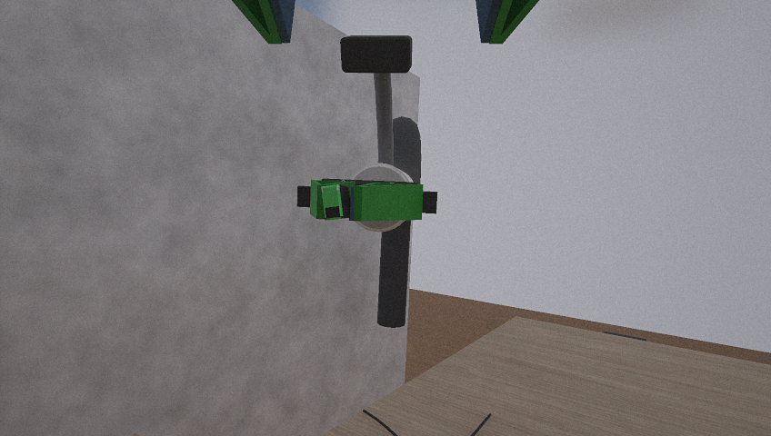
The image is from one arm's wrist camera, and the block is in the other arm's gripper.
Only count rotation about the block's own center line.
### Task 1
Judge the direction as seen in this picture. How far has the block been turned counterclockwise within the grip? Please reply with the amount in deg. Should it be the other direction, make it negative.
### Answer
+10
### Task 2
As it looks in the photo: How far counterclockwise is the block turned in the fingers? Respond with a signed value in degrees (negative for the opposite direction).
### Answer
+10
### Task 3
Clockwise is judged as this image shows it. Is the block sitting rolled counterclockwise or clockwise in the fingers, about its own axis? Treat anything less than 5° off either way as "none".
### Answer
Counterclockwise
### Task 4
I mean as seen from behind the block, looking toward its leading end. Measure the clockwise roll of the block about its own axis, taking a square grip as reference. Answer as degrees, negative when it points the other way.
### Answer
+10
